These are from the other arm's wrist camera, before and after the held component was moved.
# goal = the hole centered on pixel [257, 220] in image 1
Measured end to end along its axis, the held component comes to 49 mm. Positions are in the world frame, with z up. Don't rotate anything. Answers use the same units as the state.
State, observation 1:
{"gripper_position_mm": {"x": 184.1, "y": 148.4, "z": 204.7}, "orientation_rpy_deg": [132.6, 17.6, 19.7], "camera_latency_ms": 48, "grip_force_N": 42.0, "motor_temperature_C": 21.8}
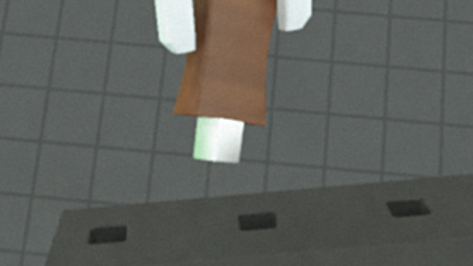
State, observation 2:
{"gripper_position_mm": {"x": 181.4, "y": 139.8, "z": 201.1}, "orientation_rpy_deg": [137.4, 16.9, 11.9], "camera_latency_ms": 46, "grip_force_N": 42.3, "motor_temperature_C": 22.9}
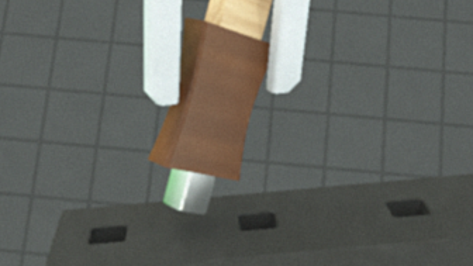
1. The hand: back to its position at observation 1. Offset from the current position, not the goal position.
{"x": 2.7, "y": 8.6, "z": 3.6}
